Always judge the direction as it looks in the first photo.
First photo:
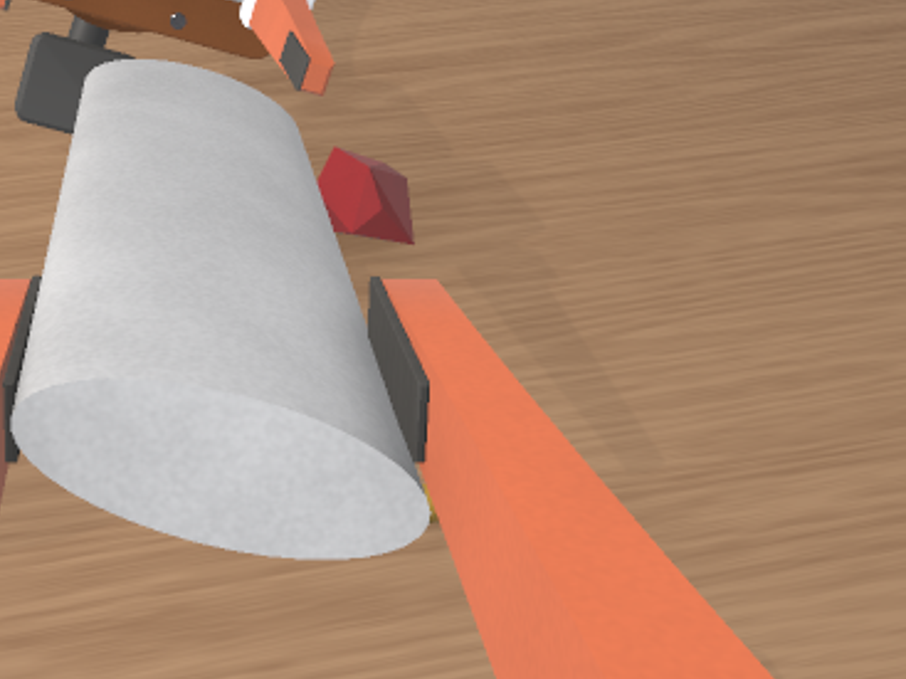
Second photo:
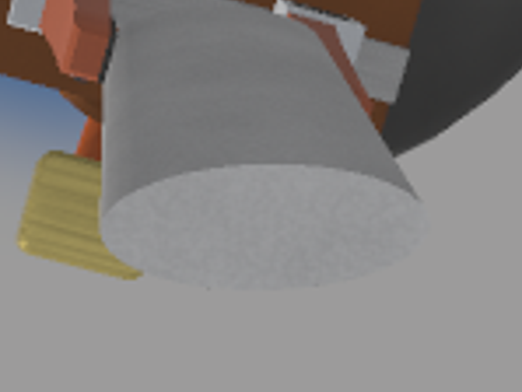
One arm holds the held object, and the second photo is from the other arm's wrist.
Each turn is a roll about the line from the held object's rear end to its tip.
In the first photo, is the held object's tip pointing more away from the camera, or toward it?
away
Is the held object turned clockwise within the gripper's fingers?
yes
